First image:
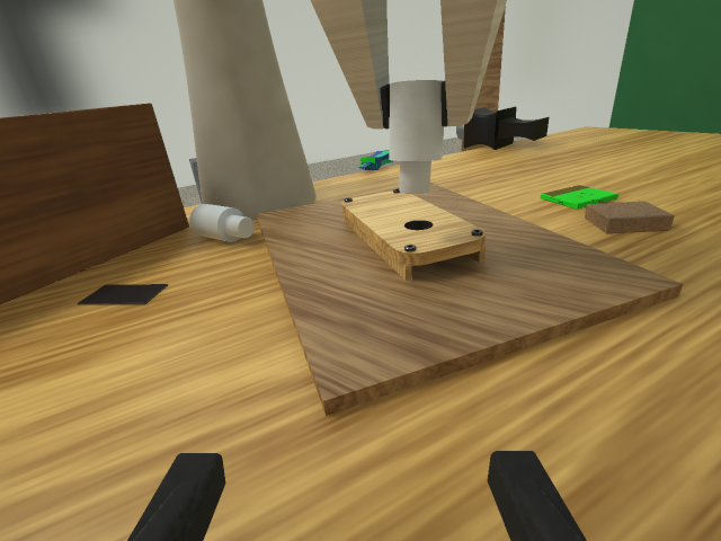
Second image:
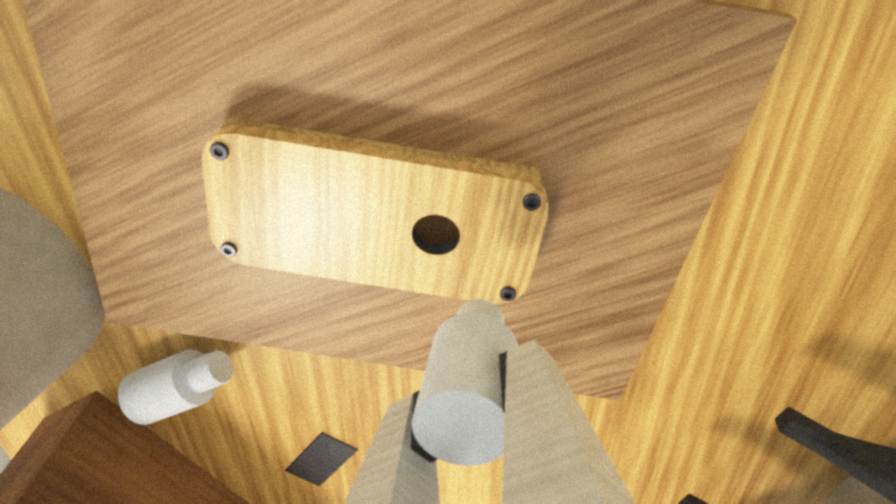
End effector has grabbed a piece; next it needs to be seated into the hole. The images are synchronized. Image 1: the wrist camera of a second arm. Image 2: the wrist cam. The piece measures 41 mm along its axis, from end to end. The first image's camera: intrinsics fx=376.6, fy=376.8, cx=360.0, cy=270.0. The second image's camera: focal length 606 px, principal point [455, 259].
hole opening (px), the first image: [418, 225]
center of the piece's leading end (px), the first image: [414, 191]
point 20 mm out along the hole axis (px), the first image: [417, 184]
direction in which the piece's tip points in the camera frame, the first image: [0.02, 0.94, 0.35]
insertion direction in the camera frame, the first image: [0.09, 0.89, 0.45]
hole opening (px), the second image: [435, 235]
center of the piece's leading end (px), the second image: [480, 317]
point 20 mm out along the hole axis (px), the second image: [428, 277]
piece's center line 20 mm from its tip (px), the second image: [472, 365]
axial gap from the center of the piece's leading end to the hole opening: 21.6 mm
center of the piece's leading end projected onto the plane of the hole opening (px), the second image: [482, 269]
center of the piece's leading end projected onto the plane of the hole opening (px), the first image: [415, 239]

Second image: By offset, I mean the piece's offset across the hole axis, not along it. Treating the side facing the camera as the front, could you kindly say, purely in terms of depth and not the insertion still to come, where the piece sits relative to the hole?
Behind it

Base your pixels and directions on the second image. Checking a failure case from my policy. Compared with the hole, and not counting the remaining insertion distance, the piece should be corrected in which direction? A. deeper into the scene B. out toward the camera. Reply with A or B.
B

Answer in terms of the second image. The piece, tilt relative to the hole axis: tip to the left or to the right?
right

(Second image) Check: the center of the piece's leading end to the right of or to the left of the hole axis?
right

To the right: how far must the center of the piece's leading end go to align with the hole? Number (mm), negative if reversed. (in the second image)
-14.8

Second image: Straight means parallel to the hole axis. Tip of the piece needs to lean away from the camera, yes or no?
No
